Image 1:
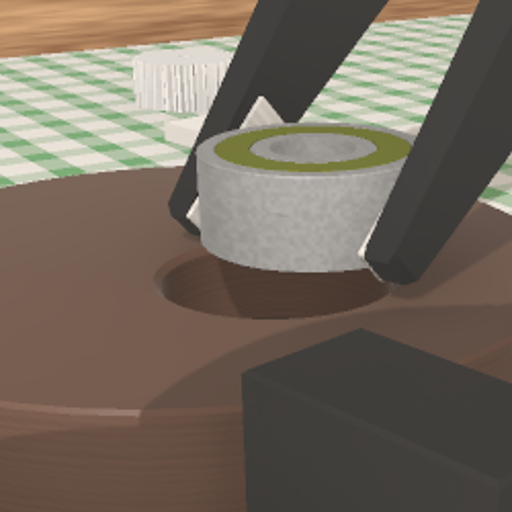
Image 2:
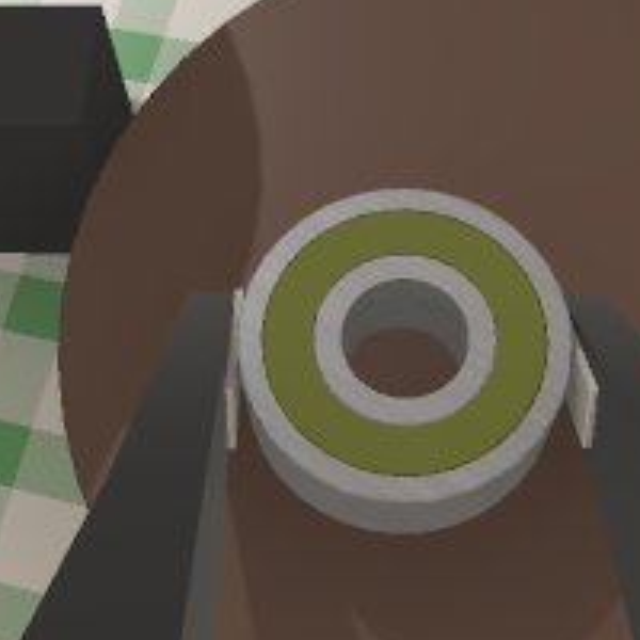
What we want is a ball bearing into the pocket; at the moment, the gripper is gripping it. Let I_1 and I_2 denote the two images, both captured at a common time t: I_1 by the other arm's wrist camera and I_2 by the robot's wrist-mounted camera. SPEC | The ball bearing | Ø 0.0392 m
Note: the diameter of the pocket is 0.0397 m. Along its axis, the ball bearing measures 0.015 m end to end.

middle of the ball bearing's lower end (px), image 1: (314, 235)
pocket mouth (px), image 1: (277, 274)
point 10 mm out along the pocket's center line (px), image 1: (275, 217)
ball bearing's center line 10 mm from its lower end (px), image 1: (313, 178)
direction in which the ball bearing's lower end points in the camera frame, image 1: [0.00, 0.90, 0.44]
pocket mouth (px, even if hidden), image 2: (400, 330)
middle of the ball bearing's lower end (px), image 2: (401, 381)
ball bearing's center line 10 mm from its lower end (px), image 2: (403, 353)
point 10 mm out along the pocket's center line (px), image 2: (402, 300)
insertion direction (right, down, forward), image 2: [0.04, 0.36, 0.93]
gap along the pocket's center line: 5 mm
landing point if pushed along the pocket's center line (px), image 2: (400, 394)
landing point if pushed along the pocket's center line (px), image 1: (314, 262)
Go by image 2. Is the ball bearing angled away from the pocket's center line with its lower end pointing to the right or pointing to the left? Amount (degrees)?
0°
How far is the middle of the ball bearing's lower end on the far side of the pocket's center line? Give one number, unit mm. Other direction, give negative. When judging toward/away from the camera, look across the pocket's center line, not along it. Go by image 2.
-9
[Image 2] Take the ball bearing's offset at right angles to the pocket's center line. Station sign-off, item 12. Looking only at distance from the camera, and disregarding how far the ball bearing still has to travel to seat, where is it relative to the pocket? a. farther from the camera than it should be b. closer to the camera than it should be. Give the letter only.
b
